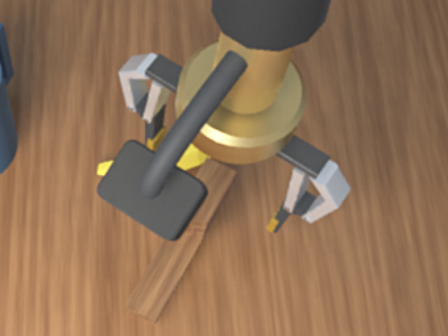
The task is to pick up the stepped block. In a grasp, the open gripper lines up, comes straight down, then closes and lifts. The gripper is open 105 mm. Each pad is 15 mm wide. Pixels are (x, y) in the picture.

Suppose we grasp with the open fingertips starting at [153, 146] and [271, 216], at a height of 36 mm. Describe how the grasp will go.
It's held firmly, and lifts cleanly.
